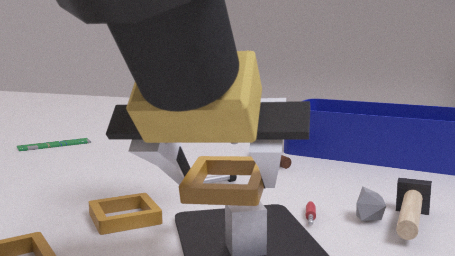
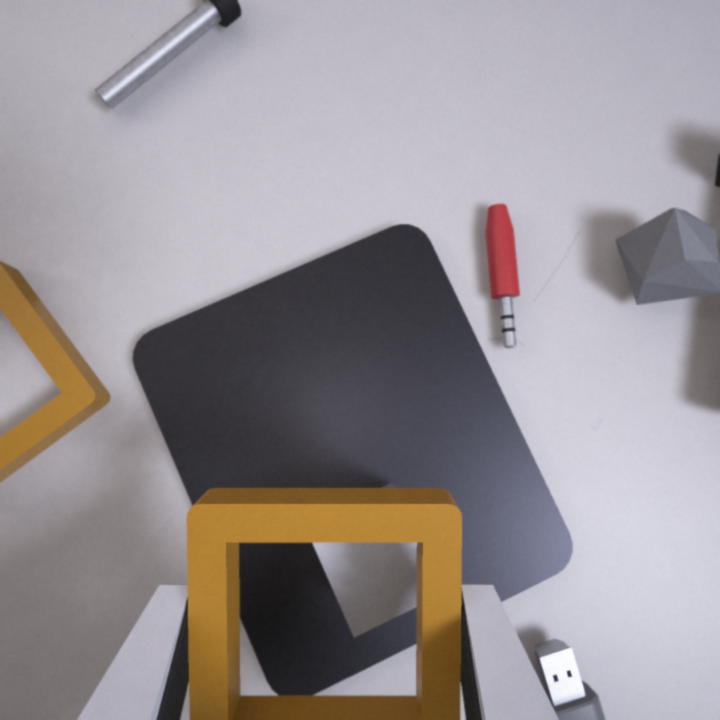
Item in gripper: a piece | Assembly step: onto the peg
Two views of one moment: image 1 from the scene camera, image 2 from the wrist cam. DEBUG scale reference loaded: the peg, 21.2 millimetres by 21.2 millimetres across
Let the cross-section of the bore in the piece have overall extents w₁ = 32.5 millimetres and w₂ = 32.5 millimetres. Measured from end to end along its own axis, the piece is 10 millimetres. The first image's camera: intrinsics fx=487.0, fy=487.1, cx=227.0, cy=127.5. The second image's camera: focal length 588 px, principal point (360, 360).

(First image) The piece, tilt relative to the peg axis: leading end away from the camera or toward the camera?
away

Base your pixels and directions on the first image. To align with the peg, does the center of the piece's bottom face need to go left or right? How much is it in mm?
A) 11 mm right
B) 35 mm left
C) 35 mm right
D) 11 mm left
A

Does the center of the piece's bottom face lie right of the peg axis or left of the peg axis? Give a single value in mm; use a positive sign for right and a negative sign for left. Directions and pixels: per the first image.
-11

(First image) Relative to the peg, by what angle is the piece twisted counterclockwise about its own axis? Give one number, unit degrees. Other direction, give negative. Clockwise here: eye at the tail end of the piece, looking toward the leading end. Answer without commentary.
-24

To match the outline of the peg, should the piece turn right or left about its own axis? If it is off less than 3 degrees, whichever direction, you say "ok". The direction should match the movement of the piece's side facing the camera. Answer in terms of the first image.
right

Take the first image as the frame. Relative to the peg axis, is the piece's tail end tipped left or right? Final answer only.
left

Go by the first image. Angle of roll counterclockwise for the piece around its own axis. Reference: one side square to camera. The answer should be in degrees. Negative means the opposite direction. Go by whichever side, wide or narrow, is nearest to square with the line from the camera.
-15

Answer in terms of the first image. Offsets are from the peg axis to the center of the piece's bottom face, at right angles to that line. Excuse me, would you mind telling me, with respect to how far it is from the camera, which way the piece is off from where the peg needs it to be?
Too near the camera

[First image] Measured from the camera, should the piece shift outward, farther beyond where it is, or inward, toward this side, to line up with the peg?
Outward
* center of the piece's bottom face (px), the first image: (226, 186)
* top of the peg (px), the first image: (245, 204)
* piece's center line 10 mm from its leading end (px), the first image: (225, 171)
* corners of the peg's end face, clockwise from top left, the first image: (225, 200), (257, 197), (266, 209), (232, 212)
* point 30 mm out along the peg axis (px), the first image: (245, 157)
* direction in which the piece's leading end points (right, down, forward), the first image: [0.08, 0.94, 0.33]
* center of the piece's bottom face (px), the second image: (328, 609)
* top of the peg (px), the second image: (379, 566)
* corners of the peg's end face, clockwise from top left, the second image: (311, 540), (404, 497), (447, 591), (353, 637)
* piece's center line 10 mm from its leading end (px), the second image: (324, 637)
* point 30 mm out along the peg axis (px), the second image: (393, 613)
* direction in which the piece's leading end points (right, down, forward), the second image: [0.00, -0.05, 1.00]
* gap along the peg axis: 12 mm
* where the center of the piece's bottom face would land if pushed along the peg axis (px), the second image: (328, 590)
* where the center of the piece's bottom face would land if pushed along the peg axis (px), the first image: (227, 206)
